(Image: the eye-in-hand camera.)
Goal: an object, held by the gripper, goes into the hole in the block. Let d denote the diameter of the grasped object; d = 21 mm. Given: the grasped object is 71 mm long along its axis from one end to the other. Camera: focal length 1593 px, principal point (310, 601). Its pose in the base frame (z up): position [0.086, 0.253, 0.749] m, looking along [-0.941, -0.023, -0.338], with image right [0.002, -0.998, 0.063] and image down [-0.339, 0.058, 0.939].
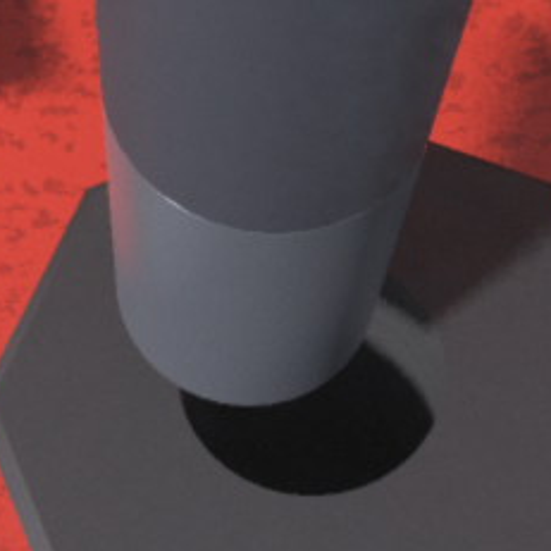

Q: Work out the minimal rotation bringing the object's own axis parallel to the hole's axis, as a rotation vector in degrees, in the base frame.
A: [0, 6, 4]
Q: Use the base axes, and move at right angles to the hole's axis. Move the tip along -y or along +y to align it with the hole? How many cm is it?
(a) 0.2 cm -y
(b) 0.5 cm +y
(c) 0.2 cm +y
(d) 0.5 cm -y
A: d
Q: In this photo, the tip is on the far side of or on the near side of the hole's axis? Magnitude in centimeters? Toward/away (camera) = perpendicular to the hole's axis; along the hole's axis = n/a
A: far side, 0.4 cm
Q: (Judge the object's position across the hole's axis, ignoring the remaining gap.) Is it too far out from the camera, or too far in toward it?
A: Too far out from the camera, 4 mm.
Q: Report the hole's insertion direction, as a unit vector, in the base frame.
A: [-1.00, 0.00, -0.04]
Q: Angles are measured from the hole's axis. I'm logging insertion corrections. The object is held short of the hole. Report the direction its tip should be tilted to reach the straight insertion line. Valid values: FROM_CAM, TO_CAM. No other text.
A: TO_CAM
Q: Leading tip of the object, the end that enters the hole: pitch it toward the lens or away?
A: Toward the lens
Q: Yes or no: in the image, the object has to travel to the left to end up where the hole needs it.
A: No
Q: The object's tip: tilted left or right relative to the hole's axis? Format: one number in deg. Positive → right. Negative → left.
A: -5
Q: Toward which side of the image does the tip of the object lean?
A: Left
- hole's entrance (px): (311, 371)
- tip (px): (246, 283)
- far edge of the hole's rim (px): (307, 252)
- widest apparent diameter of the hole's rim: 268 px
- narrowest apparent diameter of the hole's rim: 242 px
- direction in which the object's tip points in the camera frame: [-0.09, 0.21, 0.97]
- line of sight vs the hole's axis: 26 degrees
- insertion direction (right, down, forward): [0.00, 0.30, 0.95]
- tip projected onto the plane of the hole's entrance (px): (249, 332)
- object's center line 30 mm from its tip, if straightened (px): (230, 50)
